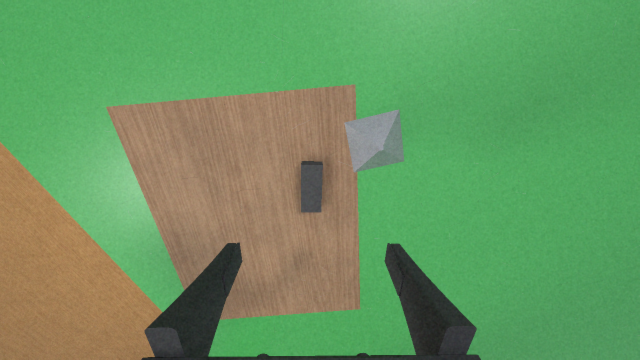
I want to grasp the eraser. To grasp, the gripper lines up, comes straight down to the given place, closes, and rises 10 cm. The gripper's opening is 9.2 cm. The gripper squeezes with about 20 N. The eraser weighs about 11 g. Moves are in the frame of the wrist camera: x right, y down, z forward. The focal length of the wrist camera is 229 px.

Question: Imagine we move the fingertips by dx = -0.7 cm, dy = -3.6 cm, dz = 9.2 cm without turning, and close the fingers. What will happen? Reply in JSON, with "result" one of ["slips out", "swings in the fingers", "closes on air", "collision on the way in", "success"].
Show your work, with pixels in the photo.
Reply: Open fingertips: (264, 189) and (353, 190)
Their height above the table: 0.8 cm
Way in: clear.
The fingers overlap it by 0.3 cm from their tips.
Width at the pads: 2.0 cm
Once gripped, the pads press on it head-on.
Weight: about 11 g
Center of mass: (311, 187), 0.2 cm horizontally from the middle of where it's gripped
The pads can hold that.
Answer: {"result": "success"}

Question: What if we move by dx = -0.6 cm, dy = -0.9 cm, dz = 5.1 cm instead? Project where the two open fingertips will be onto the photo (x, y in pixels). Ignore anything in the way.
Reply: (255, 222) and (361, 222)

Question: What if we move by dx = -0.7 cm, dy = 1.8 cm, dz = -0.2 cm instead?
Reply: (229, 282) and (376, 281)

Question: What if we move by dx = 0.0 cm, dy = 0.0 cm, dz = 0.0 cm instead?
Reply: (241, 251) and (385, 252)

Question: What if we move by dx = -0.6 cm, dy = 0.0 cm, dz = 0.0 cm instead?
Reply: (232, 251) and (376, 252)

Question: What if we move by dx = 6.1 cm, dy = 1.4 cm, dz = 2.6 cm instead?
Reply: (334, 260) and (456, 260)

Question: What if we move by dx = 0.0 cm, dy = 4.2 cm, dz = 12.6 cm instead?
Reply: (277, 253) and (355, 253)

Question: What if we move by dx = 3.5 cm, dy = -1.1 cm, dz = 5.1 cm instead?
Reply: (302, 219) and (409, 220)

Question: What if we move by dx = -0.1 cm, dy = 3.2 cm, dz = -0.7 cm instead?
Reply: (236, 308) and (388, 308)
